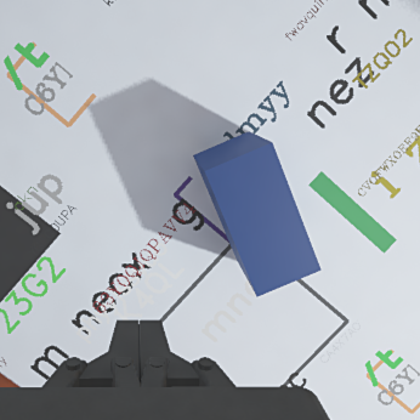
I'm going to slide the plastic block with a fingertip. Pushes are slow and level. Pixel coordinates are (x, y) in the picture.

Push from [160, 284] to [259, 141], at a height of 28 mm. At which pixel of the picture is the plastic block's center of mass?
[252, 208]

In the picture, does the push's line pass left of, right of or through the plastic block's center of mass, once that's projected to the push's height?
Left of it

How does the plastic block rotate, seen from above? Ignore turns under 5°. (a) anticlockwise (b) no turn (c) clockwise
c
